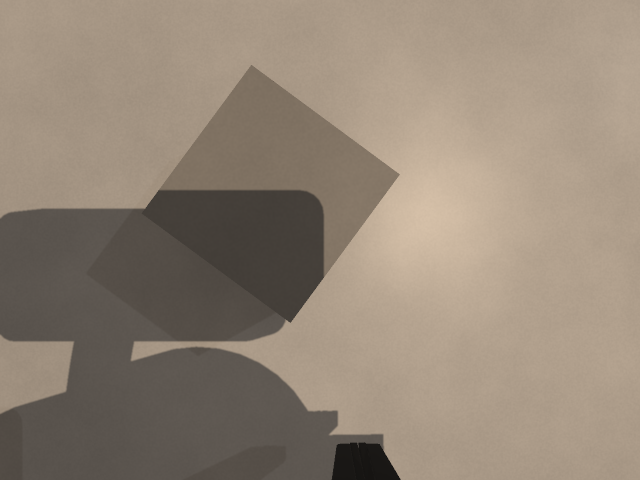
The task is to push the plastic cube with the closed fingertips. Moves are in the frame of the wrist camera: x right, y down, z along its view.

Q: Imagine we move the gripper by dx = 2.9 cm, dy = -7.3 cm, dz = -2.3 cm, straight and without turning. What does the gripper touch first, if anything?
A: Nothing

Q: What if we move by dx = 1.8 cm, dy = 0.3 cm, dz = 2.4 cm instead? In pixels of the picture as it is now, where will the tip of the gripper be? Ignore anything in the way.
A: [411, 428]

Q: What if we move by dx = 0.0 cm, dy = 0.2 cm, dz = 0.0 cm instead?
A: [357, 456]
